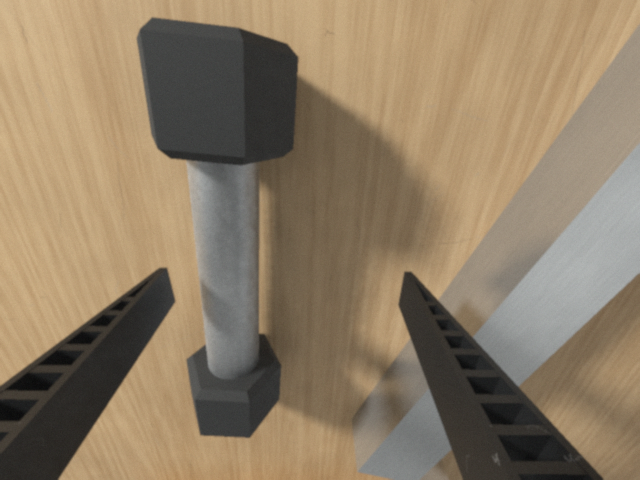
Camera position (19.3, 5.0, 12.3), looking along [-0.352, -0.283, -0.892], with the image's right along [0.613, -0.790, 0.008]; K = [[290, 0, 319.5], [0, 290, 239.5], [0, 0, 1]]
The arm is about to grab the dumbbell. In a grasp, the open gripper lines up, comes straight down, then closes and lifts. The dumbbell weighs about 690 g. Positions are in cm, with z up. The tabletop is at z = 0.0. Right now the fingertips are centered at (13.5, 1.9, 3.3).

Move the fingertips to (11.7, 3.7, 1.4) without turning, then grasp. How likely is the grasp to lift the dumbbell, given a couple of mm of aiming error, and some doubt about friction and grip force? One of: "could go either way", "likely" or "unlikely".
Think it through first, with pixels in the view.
Open fingertips: (137, 265) and (333, 269)
Their height above the table: 1.4 cm
Way in: clear.
The fingers overlap it by 1.9 cm from their tips.
Width at the pads: 2.4 cm
Once gripped, the pads press on it head-on.
Weight: about 690 g
Center of mass: (229, 273), 0.1 cm horizontally from the middle of where it's gripped
The pads can hold that.
Answer: likely
